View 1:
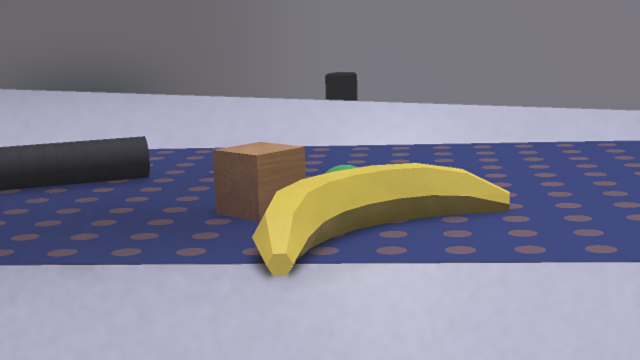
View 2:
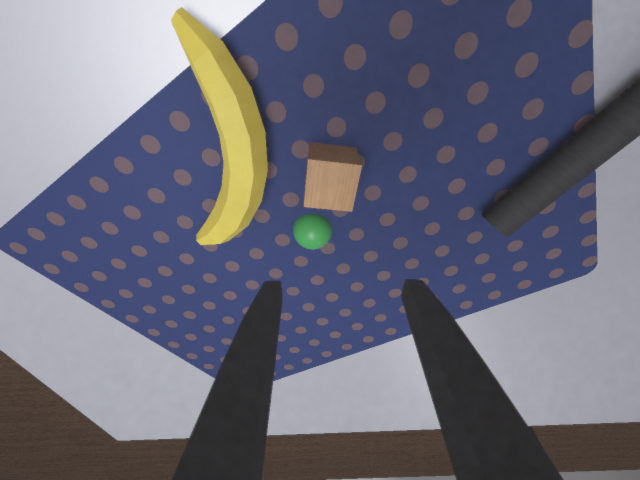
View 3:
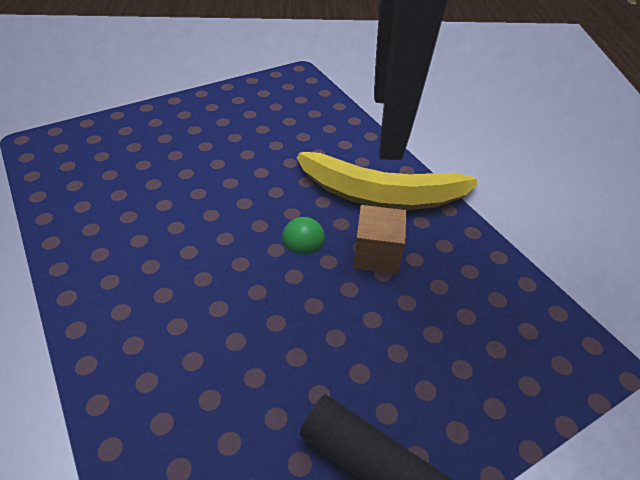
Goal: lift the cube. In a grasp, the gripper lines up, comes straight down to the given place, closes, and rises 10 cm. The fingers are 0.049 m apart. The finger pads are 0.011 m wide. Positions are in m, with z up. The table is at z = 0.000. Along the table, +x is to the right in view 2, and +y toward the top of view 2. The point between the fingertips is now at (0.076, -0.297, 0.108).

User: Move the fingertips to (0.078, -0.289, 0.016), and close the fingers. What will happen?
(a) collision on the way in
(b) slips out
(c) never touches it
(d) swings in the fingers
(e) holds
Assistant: e

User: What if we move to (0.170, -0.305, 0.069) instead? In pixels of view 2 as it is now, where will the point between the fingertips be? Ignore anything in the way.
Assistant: (512, 242)

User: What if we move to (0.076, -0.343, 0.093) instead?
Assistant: (336, 326)

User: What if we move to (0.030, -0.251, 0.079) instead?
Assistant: (224, 150)

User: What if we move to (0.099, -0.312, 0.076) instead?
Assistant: (380, 263)
